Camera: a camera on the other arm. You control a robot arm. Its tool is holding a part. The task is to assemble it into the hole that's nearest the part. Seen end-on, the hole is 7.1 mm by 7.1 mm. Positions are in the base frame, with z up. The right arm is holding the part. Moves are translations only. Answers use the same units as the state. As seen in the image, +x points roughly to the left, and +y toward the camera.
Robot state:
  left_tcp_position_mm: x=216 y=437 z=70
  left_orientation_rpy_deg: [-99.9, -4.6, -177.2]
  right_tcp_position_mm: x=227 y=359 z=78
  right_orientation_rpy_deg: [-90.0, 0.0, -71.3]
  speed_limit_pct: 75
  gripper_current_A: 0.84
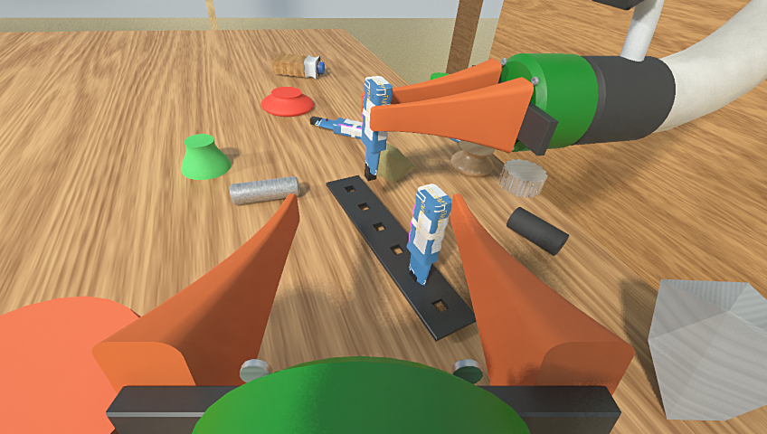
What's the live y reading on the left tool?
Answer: 437 mm
